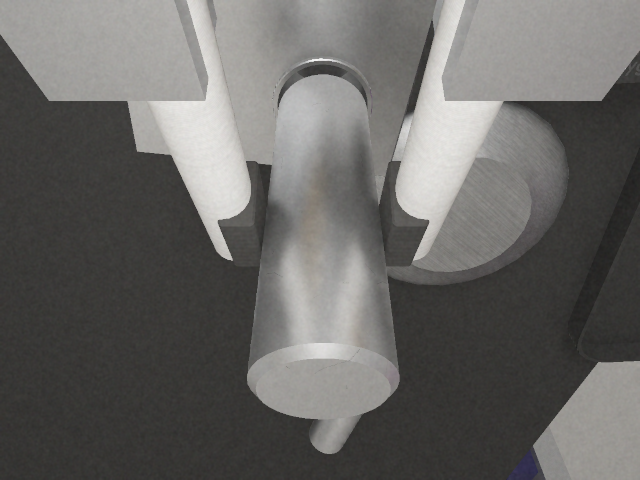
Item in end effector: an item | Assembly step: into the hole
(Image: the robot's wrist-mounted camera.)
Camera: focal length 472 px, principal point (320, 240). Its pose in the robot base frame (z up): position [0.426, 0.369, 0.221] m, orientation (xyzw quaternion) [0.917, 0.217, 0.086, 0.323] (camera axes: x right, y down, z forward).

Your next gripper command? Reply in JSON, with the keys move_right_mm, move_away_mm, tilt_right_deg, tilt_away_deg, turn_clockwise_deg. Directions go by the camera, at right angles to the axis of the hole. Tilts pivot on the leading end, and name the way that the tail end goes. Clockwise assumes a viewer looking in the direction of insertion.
{"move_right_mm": 0.0, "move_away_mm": -0.2, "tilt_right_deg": 0, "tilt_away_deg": 0, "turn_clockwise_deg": 0}
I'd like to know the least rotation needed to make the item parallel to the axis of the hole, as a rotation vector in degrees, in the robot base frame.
[0, 0, 0]
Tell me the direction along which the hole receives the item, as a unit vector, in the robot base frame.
[-0.05, 0.13, -0.99]
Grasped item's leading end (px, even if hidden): (322, 113)
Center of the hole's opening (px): (322, 107)
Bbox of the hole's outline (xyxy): [277, 64, 367, 144]
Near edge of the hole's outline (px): (322, 64)
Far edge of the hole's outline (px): (322, 144)
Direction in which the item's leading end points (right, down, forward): [0.00, -0.73, 0.68]
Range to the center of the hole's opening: 17.6 cm
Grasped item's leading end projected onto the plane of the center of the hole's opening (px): (322, 107)
